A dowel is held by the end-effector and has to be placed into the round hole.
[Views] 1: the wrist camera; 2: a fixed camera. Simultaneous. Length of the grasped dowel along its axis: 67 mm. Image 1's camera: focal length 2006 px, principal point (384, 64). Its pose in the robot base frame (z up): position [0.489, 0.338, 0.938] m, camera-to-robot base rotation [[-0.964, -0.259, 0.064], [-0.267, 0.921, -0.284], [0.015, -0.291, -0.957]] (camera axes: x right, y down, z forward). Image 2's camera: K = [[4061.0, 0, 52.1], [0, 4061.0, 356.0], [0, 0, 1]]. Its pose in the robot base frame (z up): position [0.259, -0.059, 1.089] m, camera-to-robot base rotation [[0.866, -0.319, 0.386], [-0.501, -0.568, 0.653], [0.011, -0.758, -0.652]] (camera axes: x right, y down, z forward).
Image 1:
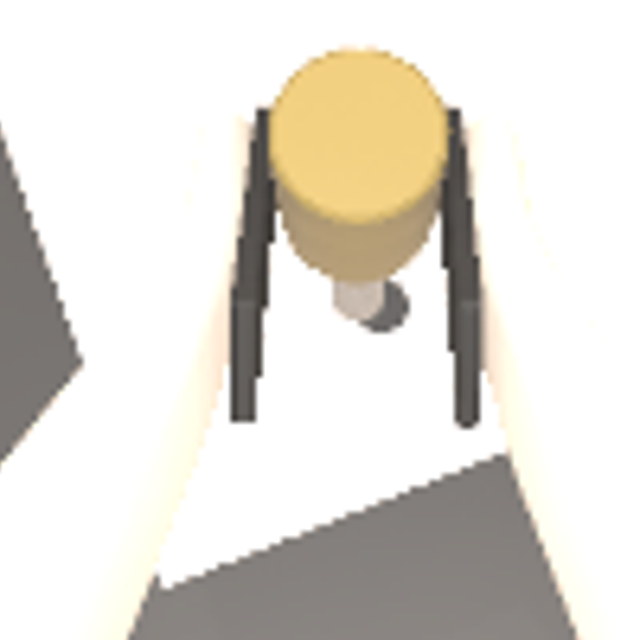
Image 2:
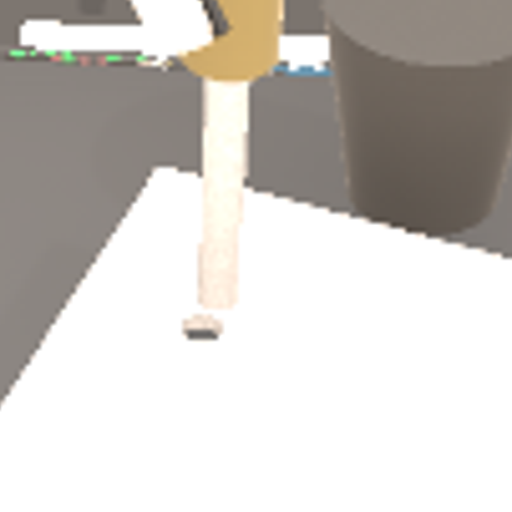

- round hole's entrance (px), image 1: (380, 305)
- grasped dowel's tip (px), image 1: (357, 296)
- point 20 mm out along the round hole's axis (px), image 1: (383, 269)
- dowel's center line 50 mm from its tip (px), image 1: (358, 185)
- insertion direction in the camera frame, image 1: [-0.01, 0.29, 0.96]
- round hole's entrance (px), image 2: (201, 328)
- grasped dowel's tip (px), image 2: (217, 300)
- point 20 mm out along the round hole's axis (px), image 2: (206, 215)
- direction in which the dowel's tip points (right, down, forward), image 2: [-0.01, 0.76, 0.65]
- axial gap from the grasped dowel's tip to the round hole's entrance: 3.7 mm
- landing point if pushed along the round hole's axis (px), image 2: (216, 320)
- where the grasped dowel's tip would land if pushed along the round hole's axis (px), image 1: (357, 302)

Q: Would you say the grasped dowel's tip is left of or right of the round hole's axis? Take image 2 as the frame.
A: right

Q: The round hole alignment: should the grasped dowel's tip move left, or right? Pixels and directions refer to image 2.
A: left

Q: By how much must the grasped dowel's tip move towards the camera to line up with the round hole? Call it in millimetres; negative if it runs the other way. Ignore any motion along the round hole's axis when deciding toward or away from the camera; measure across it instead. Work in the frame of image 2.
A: 1.7

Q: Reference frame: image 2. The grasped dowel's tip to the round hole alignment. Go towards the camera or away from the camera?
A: towards
